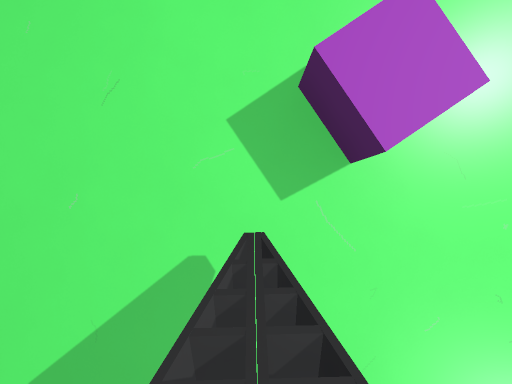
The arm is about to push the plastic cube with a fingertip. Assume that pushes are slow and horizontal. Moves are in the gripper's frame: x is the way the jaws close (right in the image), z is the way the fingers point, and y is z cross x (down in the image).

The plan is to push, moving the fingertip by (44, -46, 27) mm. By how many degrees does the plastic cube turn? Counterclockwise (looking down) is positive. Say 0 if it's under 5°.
0

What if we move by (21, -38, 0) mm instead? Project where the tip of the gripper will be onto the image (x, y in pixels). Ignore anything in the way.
(313, 155)

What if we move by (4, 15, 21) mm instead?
(263, 241)
